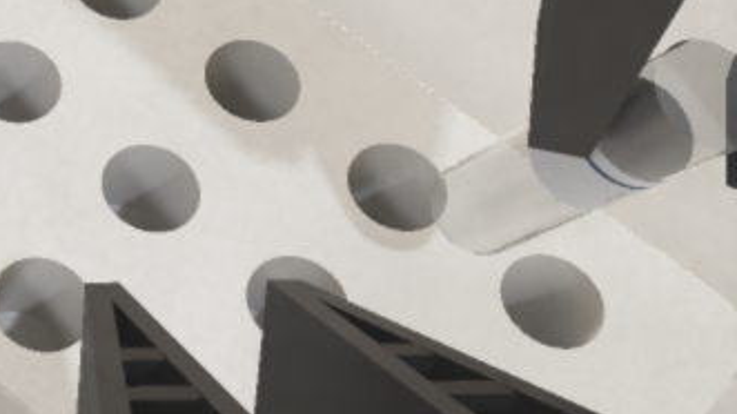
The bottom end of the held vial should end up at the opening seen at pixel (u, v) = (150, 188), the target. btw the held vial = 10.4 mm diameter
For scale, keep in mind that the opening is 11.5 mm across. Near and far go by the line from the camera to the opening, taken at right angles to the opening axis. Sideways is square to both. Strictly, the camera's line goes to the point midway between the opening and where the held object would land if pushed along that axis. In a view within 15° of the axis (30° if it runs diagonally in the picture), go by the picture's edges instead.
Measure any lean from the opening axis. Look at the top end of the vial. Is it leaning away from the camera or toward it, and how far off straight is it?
Toward the camera, 2 degrees
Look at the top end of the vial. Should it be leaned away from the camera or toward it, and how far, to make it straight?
Away from the camera, 2 degrees
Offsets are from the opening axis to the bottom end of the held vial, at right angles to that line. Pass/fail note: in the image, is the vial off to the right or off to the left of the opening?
Off to the right
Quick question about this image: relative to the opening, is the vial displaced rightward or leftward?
It's displaced rightward.
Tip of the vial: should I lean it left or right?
Right.
